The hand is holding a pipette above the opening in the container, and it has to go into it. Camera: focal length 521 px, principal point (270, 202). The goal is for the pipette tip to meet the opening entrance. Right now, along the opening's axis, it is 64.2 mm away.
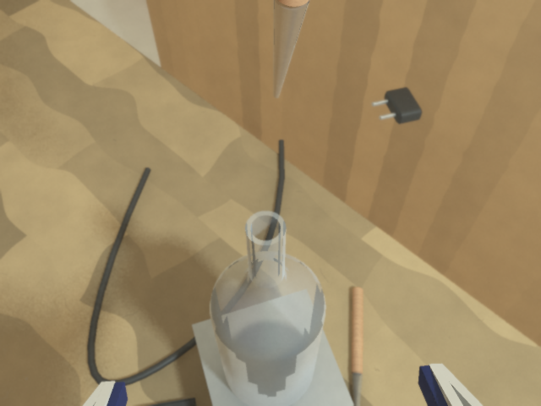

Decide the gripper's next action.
Tilt the pipette's tail end 5.2° to the left and 9.5° away from the viewer, pivoting on its bottom. Shift the pipette 3.8 mm to the left and 2.0 mm toward the viewer. Then guide it straight in.
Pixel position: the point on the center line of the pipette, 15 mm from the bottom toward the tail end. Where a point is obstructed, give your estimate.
(282, 58)
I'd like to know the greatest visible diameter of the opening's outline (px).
30
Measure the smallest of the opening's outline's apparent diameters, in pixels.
25
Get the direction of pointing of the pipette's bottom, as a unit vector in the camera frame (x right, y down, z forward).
[-0.09, 0.43, 0.90]
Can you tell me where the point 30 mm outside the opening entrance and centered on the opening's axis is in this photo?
(264, 178)
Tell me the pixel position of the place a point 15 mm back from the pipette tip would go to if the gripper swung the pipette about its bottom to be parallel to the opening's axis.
(276, 51)
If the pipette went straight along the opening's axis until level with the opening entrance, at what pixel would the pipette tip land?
(275, 223)
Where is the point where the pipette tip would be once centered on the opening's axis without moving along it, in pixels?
(262, 101)
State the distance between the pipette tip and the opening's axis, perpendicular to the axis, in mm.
4.3
